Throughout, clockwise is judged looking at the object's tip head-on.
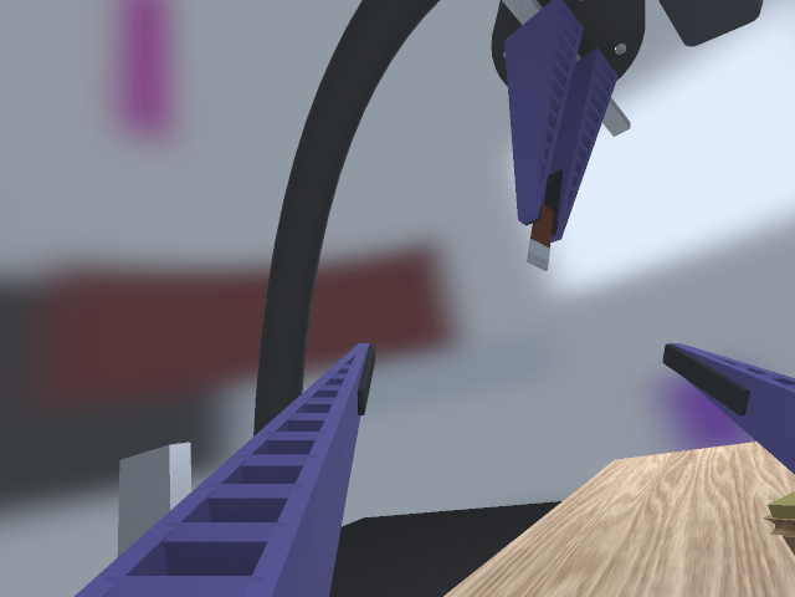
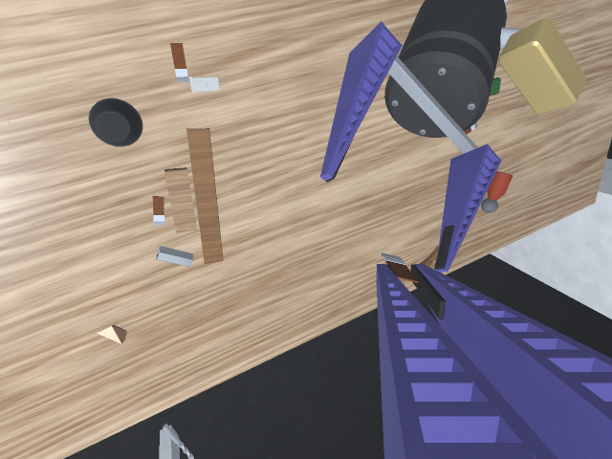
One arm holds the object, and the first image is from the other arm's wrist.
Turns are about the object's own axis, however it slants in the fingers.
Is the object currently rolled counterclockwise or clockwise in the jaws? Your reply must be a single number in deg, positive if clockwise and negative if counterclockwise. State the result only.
-14
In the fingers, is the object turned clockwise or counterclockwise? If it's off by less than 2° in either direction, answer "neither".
counterclockwise
